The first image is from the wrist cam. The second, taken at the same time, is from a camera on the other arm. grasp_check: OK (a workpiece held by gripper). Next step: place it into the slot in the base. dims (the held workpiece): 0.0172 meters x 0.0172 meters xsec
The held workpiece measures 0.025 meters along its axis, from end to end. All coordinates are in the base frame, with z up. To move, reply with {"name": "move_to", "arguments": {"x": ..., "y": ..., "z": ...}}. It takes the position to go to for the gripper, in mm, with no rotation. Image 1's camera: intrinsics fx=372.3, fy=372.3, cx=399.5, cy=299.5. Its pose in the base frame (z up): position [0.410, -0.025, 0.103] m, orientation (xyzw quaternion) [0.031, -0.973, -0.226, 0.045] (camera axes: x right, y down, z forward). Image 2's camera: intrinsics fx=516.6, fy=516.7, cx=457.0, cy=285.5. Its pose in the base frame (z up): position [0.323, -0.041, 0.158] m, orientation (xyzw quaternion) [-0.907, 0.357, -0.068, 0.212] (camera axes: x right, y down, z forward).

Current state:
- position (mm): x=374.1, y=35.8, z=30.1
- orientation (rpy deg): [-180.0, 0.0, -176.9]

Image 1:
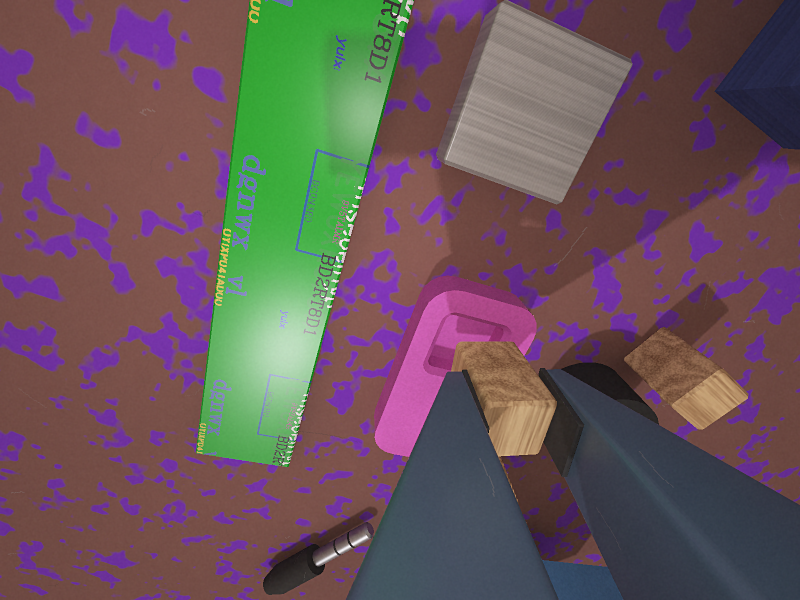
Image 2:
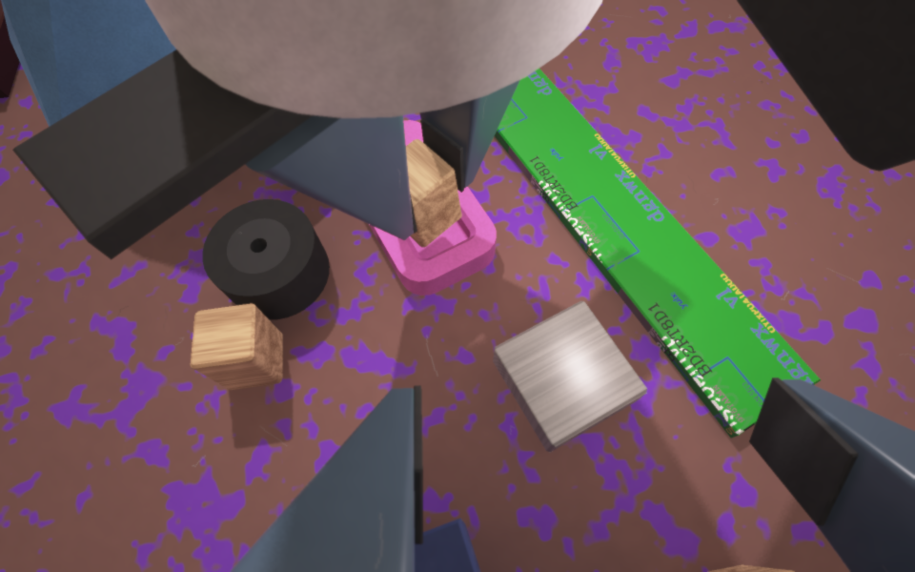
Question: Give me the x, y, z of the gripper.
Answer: x=374.1, y=35.8, z=30.1
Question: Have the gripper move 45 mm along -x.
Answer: {"name": "move_to", "arguments": {"x": 329.1, "y": 35.8, "z": 30.1}}
